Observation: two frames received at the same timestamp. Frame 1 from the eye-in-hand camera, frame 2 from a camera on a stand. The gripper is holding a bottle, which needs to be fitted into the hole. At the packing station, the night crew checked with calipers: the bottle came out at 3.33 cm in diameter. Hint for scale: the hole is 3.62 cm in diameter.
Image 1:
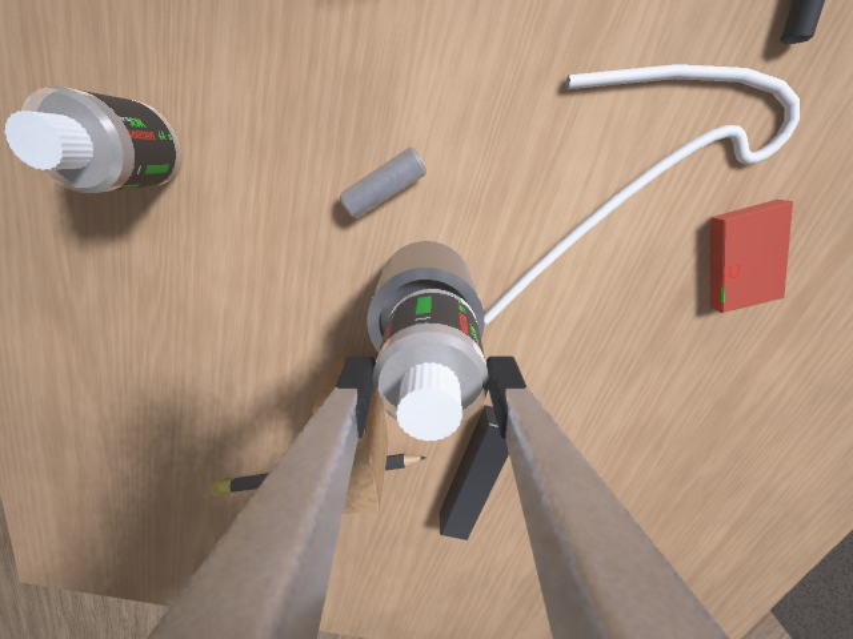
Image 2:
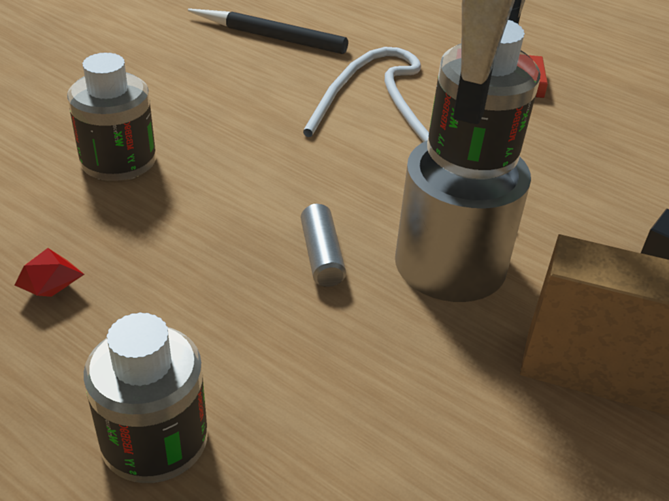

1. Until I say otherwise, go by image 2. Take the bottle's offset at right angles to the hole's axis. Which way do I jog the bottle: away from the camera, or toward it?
toward
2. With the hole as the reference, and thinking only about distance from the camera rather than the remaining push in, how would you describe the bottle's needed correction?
Closer to the camera
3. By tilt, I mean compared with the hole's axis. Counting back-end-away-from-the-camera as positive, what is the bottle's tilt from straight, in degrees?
-1.9 degrees
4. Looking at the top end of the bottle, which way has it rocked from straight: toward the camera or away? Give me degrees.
Toward the camera, 1.9°
